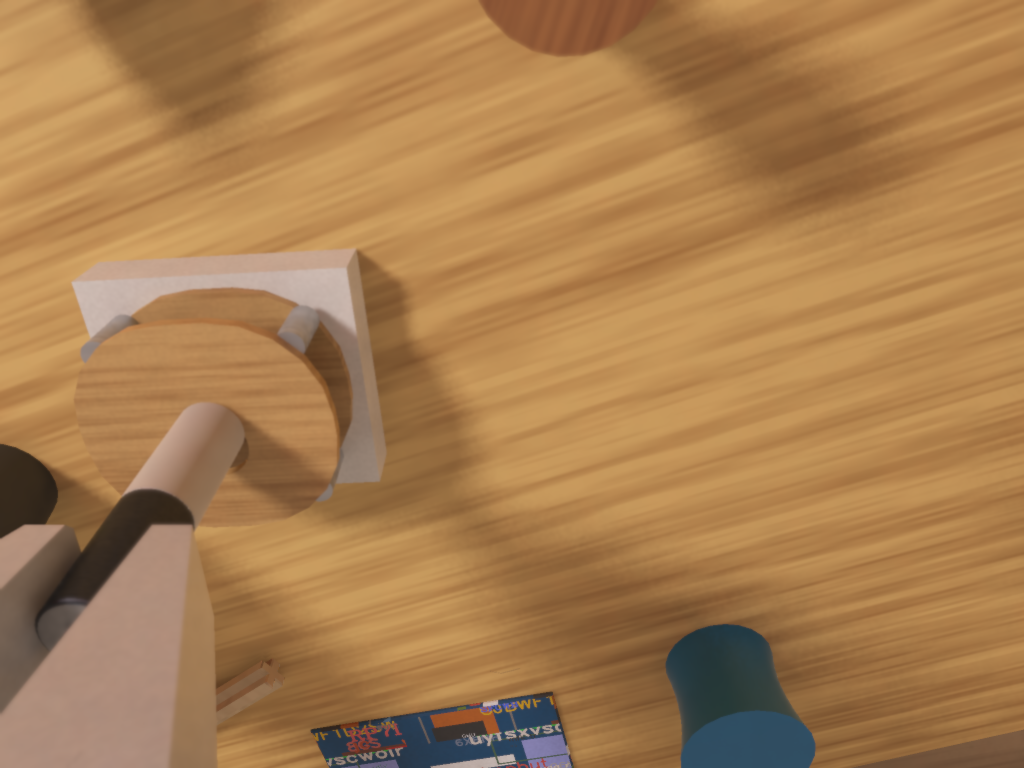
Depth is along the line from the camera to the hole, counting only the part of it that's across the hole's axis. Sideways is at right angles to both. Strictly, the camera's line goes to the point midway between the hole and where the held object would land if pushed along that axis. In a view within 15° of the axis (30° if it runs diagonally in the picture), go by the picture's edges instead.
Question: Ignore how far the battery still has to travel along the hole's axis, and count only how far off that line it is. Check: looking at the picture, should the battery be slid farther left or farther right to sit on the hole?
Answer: Farther right
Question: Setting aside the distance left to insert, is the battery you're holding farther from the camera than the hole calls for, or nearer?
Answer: Nearer
